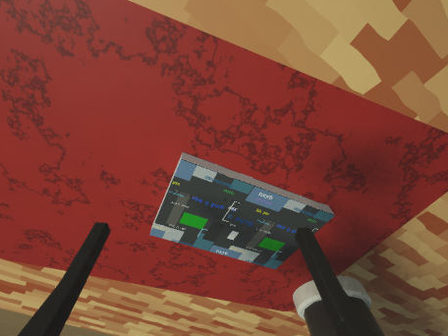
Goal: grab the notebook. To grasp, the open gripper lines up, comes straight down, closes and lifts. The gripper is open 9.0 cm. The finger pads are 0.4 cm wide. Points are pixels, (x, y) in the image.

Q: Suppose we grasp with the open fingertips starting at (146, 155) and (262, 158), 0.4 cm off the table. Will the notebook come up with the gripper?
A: No.
